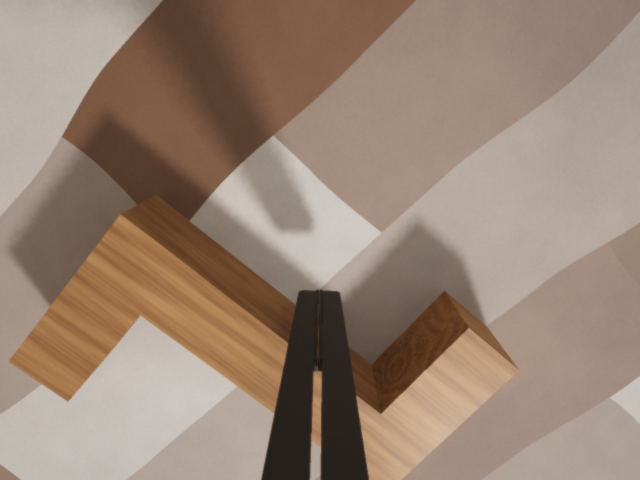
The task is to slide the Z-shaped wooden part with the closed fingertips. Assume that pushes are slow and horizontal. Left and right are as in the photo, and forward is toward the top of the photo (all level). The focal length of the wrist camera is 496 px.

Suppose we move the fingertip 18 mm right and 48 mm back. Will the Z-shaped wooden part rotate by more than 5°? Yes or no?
Yes

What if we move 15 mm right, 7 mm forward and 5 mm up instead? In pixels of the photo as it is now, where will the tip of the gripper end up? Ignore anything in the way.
(370, 278)

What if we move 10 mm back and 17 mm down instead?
(319, 302)

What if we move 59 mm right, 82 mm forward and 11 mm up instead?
(561, 1)
